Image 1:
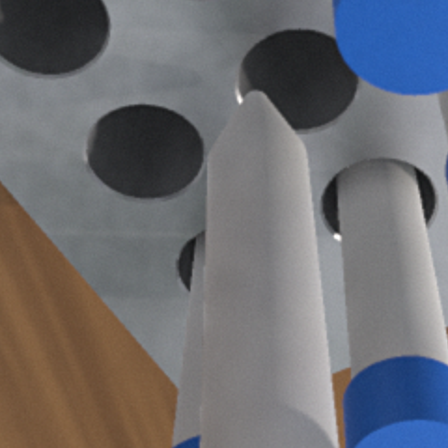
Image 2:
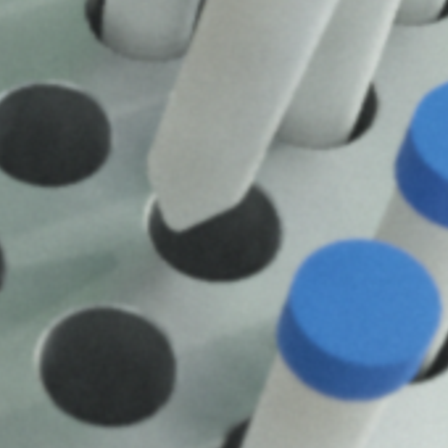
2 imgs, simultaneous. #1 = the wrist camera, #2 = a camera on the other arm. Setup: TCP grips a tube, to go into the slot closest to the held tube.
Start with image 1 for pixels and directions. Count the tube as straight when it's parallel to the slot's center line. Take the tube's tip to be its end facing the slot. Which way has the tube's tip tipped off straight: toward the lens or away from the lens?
Toward the lens, by 4°.

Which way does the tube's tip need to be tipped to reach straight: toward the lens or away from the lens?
Away from the lens, by 4°.

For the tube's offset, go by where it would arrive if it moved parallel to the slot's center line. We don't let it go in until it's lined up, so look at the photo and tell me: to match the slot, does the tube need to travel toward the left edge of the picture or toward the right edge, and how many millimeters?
Toward the right edge, 4.2 mm

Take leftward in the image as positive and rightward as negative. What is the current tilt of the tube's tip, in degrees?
3°

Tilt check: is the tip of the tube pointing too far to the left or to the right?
left
